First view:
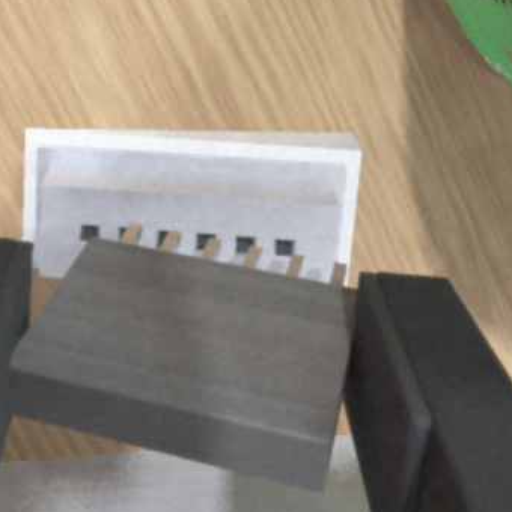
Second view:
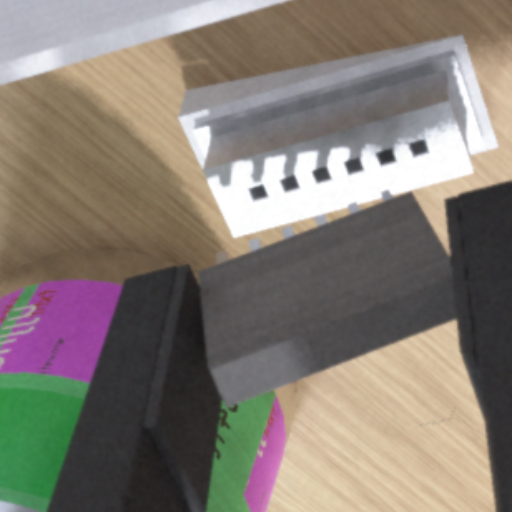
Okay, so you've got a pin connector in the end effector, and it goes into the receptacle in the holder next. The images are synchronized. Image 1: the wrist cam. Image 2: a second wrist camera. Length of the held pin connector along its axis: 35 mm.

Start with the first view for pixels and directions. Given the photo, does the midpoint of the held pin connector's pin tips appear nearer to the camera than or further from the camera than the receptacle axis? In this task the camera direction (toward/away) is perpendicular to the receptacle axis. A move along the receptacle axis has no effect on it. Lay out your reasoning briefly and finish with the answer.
The first view: leading end at (235, 248), receptacle at (186, 241)
The second view: leading end at (304, 225), receptacle at (337, 171)
Let g be the gap along the axis, d the offset away from the first view's camera, and s the offset to the right in the first view
s ≈ 6.2 mm
In the first view it looks 0.5 mm out along the axis: 0.38 g + 0.92 d - 0.05 s = 0.5
In the second view it looks 8.0 mm out along the axis: 0.54 g - 0.76 d + 0.37 s = 8.0
Solving: g = 7.5 mm, d = -2.2 mm
Final answer: Nearer
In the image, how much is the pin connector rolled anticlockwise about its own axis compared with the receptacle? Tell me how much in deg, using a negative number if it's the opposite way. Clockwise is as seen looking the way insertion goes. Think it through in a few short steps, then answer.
Across its leading end, its midline runs from (130, 227) to (347, 269)
Matched to the receptacle, that would run from (130, 229) to (347, 268)
So it's rolled about 1° clockwise
Final answer: -1
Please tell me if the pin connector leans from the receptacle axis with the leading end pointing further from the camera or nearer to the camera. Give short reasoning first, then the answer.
Leading end at (235, 248)
30 mm back along its center line: (172, 395)
If it were straight, that would be at (246, 369)
The difference has a component of 31.8 px further from the camera
At about 9.33 px/mm, that's 31.8 / 9.33 = 3.4 mm
Its tail end leans asin(3.4 / 30) = 7° that way, so its leading end points nearer to the camera
Final answer: Nearer
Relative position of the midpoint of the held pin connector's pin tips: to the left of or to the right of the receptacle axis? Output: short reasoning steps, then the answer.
Leading end at (235, 248), receptacle at (186, 241)
Gap along the axis ≈ 7.6 mm
Pushed straight in, it lands at (233, 225)
Its miss has a component of 47.9 px to the right
Scale that way ≈ 7.75 px/mm
Offset = 47.9 / 7.75 = 6.2 mm
Final answer: Right
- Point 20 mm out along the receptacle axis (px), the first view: (184, 309)
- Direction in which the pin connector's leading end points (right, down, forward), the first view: [0.32, -0.35, 0.88]
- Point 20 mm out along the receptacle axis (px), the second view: (335, 250)
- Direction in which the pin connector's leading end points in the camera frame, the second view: [-0.18, -0.32, 0.93]
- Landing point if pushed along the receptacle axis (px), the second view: (306, 196)
